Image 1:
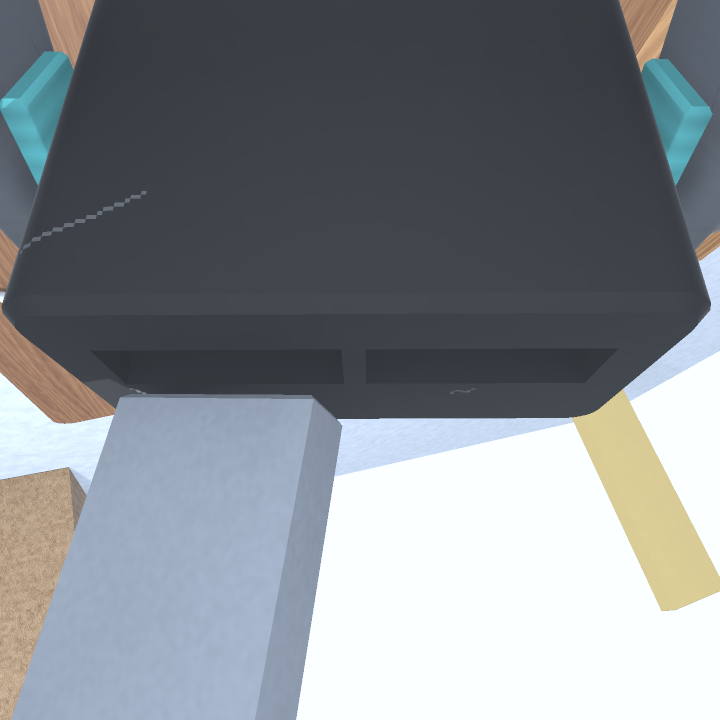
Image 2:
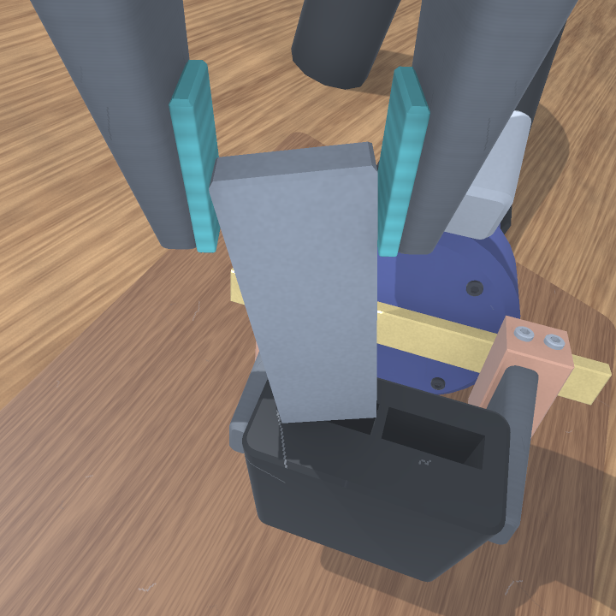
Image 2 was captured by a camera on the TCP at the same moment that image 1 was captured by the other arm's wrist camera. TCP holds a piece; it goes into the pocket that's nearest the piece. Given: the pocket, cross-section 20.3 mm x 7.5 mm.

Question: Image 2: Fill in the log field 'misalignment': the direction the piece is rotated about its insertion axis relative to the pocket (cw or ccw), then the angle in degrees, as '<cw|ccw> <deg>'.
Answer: ccw 19
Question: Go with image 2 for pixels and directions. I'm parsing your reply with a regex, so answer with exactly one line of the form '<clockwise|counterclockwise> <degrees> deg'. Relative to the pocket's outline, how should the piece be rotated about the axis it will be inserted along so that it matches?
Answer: clockwise 19 deg
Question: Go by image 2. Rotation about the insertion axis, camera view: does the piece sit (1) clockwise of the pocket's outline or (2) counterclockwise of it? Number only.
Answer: 2
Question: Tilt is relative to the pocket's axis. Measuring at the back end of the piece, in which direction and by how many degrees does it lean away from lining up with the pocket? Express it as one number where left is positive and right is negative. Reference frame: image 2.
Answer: +8°
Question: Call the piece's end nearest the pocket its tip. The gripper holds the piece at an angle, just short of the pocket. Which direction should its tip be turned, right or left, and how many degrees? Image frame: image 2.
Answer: Left, 8 degrees
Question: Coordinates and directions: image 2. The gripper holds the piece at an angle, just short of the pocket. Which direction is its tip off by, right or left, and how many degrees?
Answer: Right, 8 degrees
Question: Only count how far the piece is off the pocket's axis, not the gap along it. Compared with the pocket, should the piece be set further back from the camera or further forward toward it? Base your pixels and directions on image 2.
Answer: Further back
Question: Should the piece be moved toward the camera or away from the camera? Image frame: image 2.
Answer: away from the camera
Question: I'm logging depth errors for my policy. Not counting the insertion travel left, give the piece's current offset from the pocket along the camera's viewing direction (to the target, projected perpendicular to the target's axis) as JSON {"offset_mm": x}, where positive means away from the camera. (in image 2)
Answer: {"offset_mm": -2}
